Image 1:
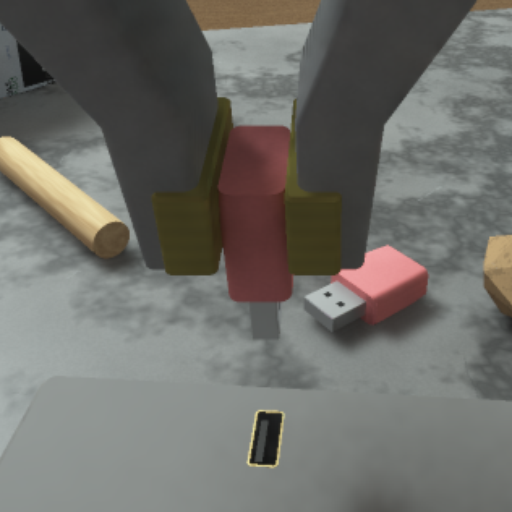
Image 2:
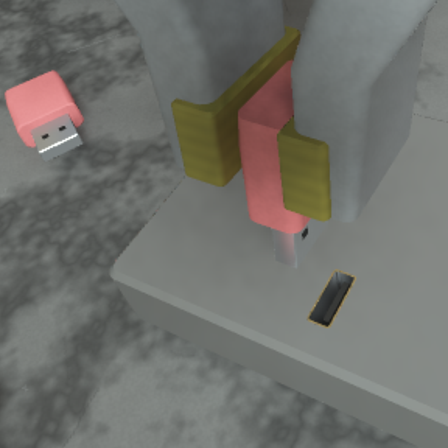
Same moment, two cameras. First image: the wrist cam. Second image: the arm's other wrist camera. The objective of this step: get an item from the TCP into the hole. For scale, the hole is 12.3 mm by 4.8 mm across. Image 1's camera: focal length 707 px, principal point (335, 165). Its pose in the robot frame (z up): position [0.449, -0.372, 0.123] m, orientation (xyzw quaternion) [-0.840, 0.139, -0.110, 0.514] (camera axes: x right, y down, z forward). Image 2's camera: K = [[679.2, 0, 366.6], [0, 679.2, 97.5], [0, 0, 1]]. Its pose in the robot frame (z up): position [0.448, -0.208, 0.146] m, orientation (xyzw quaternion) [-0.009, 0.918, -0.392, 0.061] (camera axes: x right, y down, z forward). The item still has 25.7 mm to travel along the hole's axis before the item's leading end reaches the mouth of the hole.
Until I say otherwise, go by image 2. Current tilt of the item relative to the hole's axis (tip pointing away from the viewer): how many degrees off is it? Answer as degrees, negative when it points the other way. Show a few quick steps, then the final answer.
Tip at (302, 241)
30 mm back along its center line: (291, 108)
If it were straight, that would be at (268, 126)
The difference has a component of 13.0 px away from the viewer
At about 4.51 px/mm, that's 13.0 / 4.51 = 2.9 mm
Its rear end leans asin(2.9 / 30) = 6° that way, so its tip points toward the viewer
Answer: -6
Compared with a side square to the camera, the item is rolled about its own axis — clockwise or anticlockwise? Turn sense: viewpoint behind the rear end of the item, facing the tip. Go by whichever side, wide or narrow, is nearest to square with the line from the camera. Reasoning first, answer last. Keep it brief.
Across its tip, its midline runs from (291, 237) to (313, 245)
Square to the camera, that would run from (290, 242) to (315, 240)
So it's rolled about 32° clockwise
Answer: Clockwise
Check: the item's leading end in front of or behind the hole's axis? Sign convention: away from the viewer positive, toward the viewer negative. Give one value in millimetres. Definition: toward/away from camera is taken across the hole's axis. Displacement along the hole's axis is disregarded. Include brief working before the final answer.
Image 2: tip at (302, 241), hole at (332, 297)
Image 1: tip at (268, 313), hole at (266, 437)
Let g be the gap along the axis, d the offset away from image 2's camera, and s the offset to the right in image 2
s ≈ -2.5 mm
In image 2 it looks 10.9 mm out along the axis: 0.52 g + 0.85 d + 0.01 s = 10.9
In image 1 it looks 20.1 mm out along the axis: 0.67 g - 0.6 d - 0.43 s = 20.1
Solving: g = 25.8 mm, d = -2.9 mm
Answer: -2.9
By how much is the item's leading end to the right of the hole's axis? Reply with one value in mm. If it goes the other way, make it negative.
-2.5
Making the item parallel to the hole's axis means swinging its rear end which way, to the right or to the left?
Left
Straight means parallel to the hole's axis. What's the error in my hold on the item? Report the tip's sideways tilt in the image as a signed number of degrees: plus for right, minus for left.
-8°
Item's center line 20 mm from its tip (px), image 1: (261, 225)
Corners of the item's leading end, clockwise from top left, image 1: (258, 288), (283, 288), (279, 340), (252, 340)
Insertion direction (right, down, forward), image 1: [-0.04, 0.89, 0.45]
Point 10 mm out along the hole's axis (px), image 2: (325, 271)
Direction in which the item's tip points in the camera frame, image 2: [0.00, 0.81, 0.59]
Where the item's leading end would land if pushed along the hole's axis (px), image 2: (323, 313)
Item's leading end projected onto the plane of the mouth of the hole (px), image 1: (268, 421)
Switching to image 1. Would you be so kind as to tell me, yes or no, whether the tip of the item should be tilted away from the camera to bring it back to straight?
No
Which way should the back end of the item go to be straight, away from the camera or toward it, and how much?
Away from the camera, 9 degrees.
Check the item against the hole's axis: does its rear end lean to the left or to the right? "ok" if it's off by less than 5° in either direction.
ok
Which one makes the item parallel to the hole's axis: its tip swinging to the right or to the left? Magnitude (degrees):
Left, 3°
